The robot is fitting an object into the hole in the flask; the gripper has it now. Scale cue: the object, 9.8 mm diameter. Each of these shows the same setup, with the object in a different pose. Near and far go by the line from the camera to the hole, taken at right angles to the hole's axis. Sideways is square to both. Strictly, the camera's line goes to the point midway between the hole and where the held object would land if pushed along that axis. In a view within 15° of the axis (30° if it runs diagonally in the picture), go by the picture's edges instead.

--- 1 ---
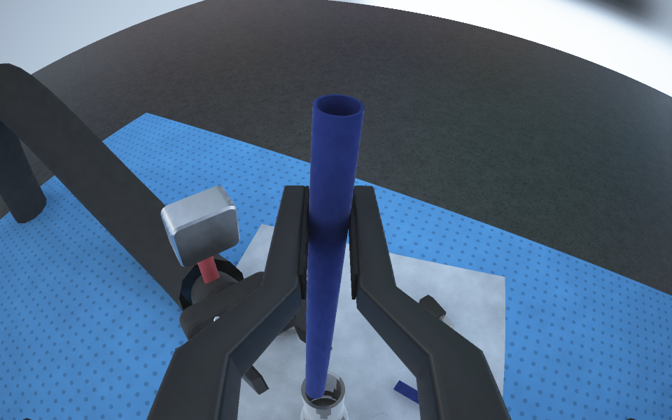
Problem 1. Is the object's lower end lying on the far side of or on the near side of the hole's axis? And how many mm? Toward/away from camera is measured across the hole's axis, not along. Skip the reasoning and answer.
1.5 mm to the near side
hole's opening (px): (323, 389)
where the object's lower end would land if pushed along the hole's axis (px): (315, 392)
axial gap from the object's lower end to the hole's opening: 4.3 mm

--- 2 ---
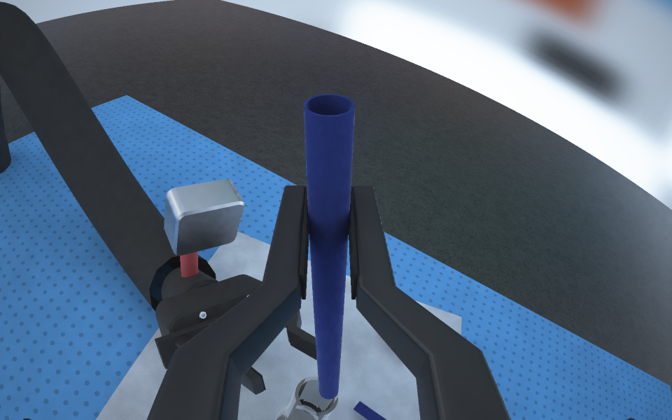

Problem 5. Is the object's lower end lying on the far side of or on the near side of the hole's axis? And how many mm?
2.7 mm to the far side
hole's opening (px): (316, 395)
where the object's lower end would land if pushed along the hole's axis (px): (325, 395)
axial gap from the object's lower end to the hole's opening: 6.9 mm

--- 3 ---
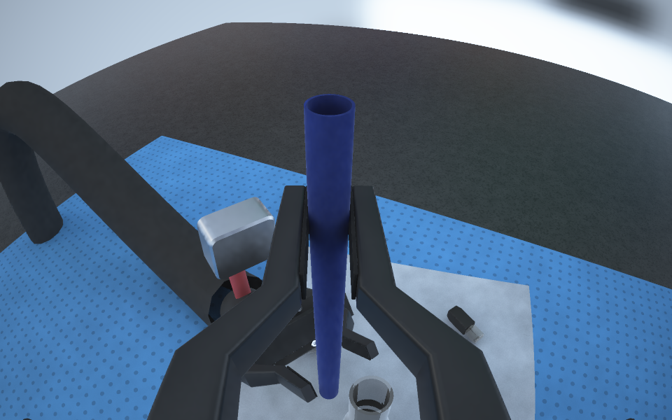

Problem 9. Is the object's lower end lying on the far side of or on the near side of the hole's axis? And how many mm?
0.6 mm to the far side
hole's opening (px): (371, 394)
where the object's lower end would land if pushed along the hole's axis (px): (329, 392)
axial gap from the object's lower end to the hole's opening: 3.0 mm

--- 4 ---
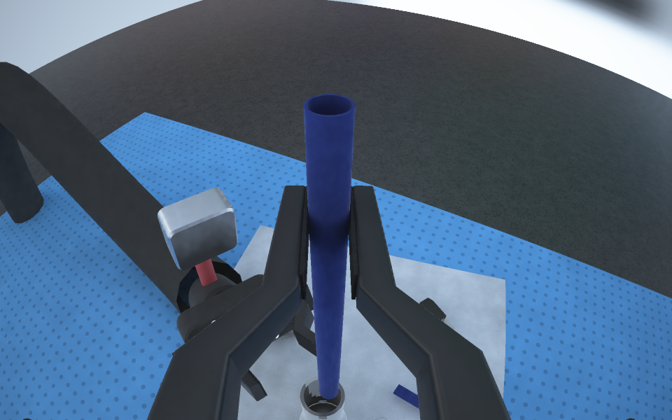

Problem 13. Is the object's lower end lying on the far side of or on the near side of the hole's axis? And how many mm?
2.1 mm to the far side
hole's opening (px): (322, 395)
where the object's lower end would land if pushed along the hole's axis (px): (328, 392)
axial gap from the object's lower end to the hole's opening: 2.4 mm

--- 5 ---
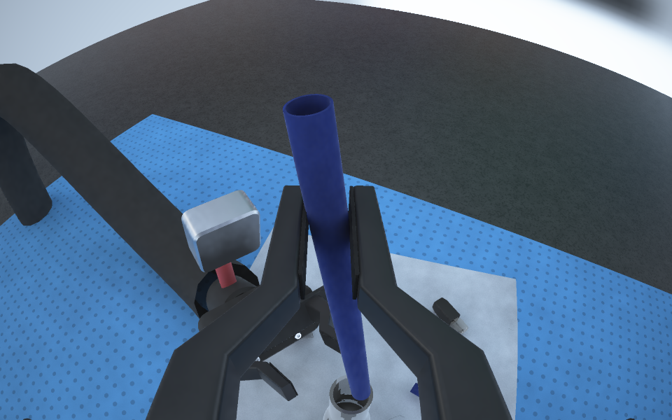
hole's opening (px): (351, 394)
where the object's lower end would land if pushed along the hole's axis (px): (360, 395)
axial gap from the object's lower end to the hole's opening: 6.7 mm

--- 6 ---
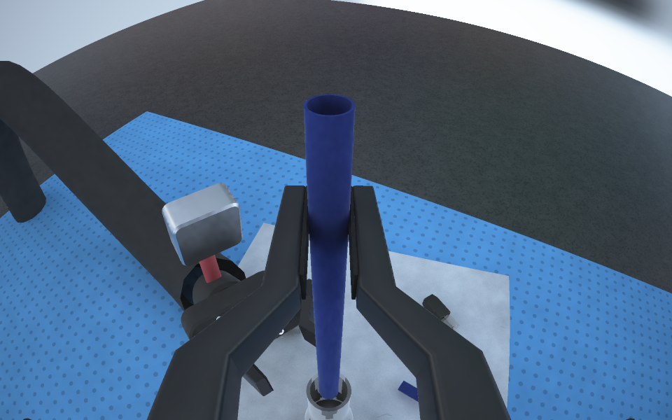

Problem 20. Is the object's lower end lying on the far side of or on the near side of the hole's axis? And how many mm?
0.0 mm
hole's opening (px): (328, 390)
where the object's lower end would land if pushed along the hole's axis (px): (328, 390)
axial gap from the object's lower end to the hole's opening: 0.2 mm

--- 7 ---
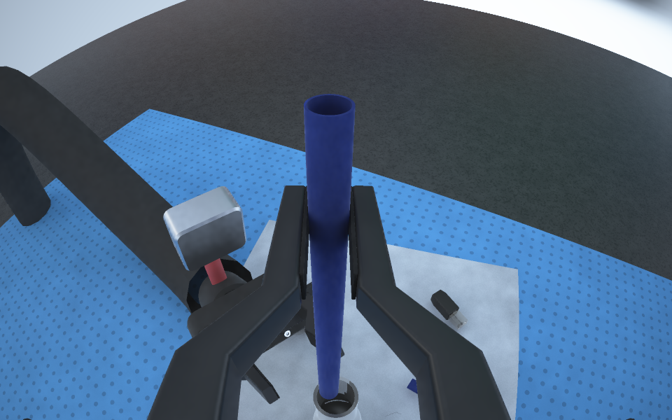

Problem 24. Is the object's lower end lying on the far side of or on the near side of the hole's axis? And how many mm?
3.5 mm to the far side
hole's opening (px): (335, 396)
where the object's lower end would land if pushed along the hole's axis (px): (328, 390)
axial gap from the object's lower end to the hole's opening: 0.4 mm

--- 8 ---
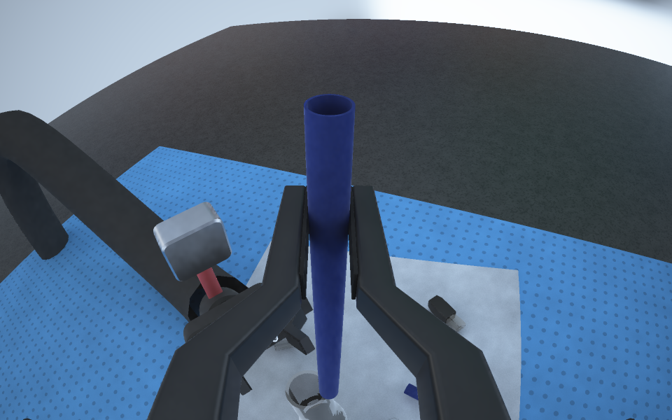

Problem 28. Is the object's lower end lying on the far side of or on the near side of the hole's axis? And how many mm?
6.4 mm to the near side
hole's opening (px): (306, 389)
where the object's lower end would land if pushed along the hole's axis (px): (329, 392)
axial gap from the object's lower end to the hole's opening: 2.4 mm
